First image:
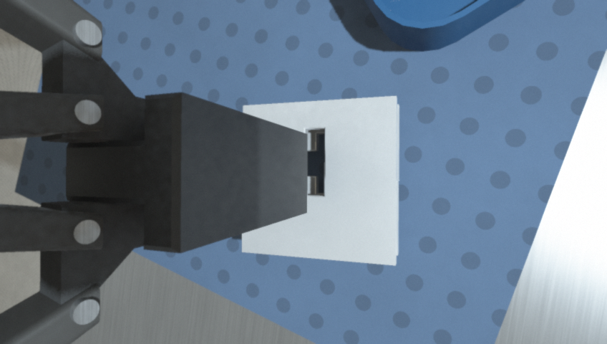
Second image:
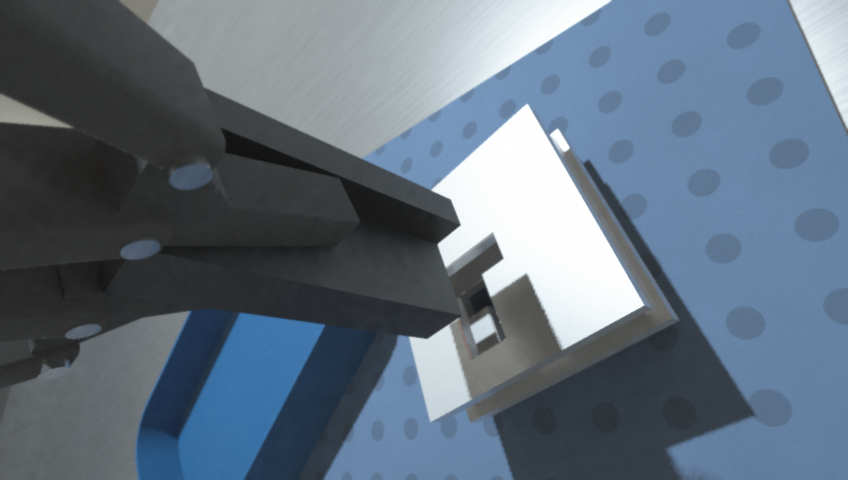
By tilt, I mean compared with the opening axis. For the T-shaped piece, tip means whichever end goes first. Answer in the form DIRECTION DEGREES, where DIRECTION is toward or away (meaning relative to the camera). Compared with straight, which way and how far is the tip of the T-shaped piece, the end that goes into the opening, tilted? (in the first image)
toward 1.6
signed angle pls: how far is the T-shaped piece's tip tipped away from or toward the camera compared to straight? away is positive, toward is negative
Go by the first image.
-1.6°
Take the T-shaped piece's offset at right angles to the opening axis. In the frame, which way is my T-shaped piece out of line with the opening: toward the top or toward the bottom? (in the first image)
bottom
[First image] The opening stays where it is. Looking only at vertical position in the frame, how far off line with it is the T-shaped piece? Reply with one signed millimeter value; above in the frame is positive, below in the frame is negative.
-5.1 mm
